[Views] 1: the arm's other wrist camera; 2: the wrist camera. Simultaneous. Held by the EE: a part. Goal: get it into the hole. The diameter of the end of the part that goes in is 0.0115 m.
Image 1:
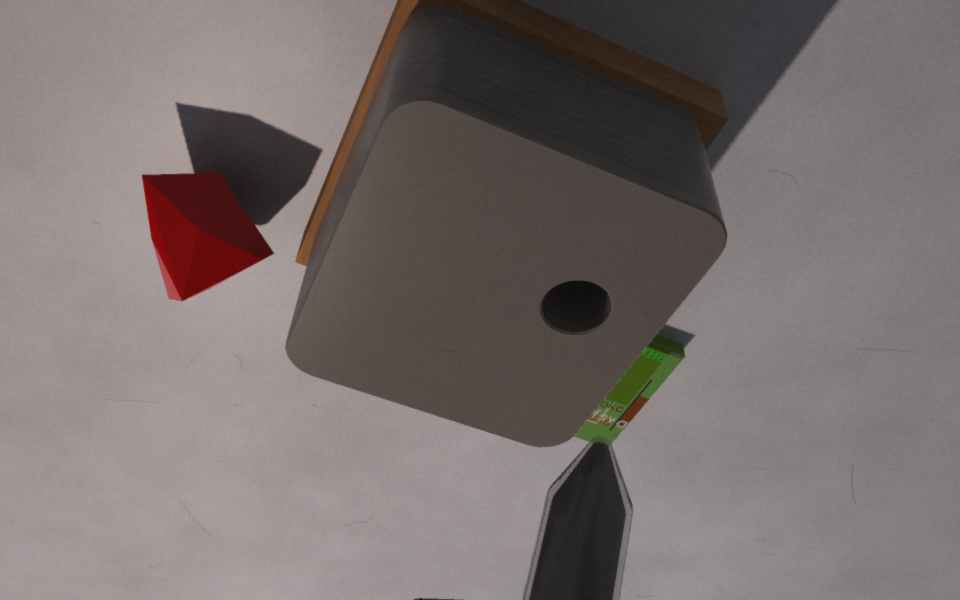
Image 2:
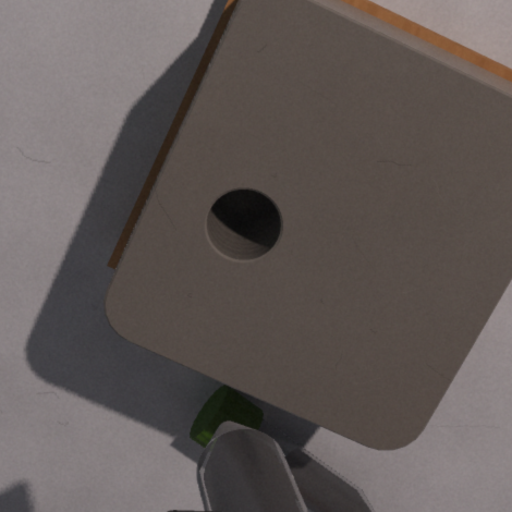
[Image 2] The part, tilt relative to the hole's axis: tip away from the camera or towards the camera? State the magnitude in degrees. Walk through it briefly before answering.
Tip at (227, 430)
10 mm back along its center line: (240, 468)
If it were straight, that would be at (224, 470)
The difference has a component of 2.2 px towards the camera
At about 6.99 px/mm, that's 2.2 / 6.99 = 0.3 mm
Its back end leans asin(0.3 / 10) = 2° that way, so its tip points away from the camera
=> 2 deg away

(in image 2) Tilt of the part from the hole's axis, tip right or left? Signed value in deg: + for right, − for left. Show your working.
Tip at (227, 430)
10 mm back along its center line: (240, 468)
If it were straight, that would be at (224, 470)
The difference has a component of 16.2 px right
At about 7.9 px/mm, that's 16.2 / 7.9 = 2.1 mm
Its back end leans asin(2.1 / 10) = 12° that way, so its tip points left
=> -12

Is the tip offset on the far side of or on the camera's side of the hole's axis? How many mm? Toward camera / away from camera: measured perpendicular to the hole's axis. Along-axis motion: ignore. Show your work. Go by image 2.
Image 2: tip at (227, 430), hole at (243, 225)
Image 1: tip at (601, 443), hole at (576, 308)
Let g be the gap along the axis, d the offset away from image 2's camera, and s the offset to the right in image 2
s ≈ 0.5 mm
In image 2 it looks 27.9 mm out along the axis: 0.31 g + 0.95 d = 27.9
In image 1 it looks 19.0 mm out along the axis: 0.67 g - 0.73 d - 0.14 s = 19.0
Solving: g = 44.6 mm, d = 14.8 mm
=> 14.8 mm to the far side
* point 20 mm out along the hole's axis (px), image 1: (581, 387)
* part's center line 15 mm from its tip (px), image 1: (583, 533)
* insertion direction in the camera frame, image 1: [0.04, -0.67, 0.74]
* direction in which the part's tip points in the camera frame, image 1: [0.25, -0.66, 0.71]
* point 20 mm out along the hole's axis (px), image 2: (239, 265)
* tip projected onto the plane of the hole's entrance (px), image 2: (239, 305)
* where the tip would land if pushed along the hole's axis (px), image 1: (585, 245)

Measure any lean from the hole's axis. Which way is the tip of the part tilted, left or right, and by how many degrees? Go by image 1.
Right, 12 degrees

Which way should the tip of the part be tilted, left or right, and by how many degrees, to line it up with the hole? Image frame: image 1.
Left, 12 degrees
